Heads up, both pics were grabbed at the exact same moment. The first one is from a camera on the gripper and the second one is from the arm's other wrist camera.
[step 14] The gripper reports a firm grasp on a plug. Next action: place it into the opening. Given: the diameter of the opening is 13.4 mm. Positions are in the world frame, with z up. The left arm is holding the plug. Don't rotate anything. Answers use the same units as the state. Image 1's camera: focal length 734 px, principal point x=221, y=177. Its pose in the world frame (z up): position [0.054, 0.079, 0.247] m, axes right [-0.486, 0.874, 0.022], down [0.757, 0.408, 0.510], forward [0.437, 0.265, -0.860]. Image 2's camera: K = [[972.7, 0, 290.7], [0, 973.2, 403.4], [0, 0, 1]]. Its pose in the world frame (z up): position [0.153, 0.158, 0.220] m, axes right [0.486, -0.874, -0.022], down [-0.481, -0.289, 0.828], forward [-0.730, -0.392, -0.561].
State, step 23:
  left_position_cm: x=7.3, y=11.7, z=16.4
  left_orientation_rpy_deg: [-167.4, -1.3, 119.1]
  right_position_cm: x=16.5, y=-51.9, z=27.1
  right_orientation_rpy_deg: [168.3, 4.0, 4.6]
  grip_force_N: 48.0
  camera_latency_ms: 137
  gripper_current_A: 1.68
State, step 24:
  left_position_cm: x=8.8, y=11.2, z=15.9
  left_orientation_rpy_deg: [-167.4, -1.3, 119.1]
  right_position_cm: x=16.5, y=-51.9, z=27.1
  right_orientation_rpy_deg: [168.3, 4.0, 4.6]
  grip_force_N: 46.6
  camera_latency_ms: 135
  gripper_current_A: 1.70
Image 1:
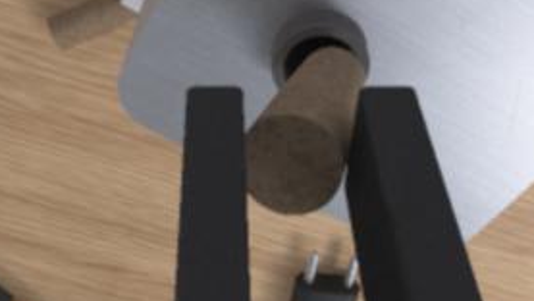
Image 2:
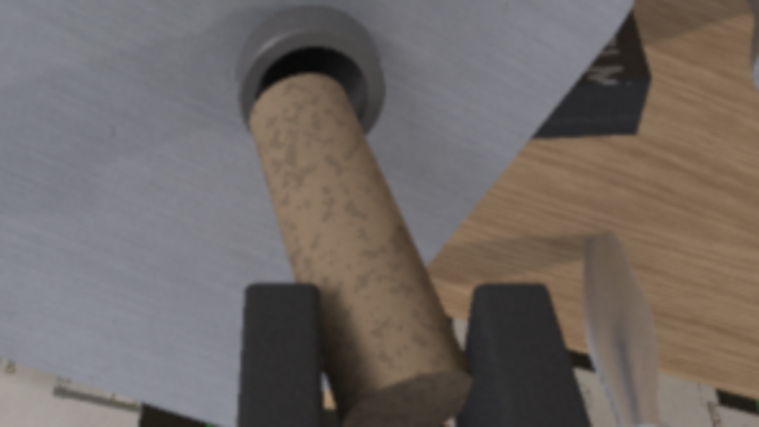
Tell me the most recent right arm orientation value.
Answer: [168.3, 4.0, 4.6]
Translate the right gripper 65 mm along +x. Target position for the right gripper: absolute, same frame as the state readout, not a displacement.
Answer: x=23.0, y=-51.9, z=27.1
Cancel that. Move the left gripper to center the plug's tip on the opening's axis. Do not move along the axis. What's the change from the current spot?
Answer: x=0.1, y=-0.2, z=0.0
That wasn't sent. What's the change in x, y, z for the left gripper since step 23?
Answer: x=1.5, y=-0.5, z=-0.5
